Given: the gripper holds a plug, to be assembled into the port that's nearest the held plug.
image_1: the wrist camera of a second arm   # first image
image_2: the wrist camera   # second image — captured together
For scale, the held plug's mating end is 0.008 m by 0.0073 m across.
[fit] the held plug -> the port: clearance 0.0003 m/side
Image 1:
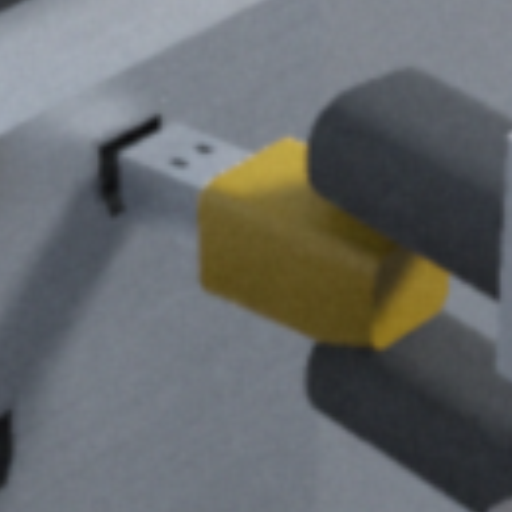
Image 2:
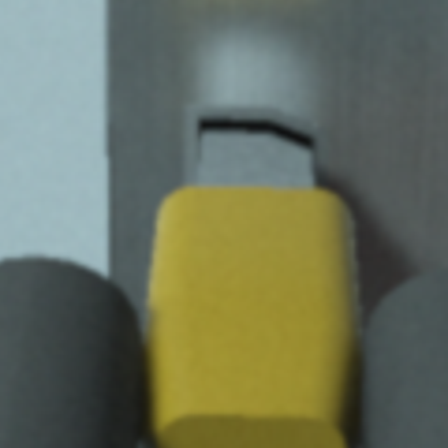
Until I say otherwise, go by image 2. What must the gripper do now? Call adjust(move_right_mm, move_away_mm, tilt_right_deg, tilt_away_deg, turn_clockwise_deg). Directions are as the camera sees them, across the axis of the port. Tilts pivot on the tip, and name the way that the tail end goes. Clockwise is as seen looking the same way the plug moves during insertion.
adjust(0.0, 0.3, 0, 0, 0)
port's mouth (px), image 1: (130, 168)
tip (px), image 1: (147, 173)
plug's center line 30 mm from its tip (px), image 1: (397, 278)
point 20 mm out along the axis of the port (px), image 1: (293, 238)
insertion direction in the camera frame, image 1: [-0.78, -0.45, 0.44]
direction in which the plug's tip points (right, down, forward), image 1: [-0.78, -0.45, 0.45]
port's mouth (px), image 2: (255, 176)
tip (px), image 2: (255, 185)
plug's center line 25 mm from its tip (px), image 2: (251, 426)
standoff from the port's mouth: 1.8 mm
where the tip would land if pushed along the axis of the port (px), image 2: (255, 172)
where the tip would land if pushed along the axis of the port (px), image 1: (132, 167)
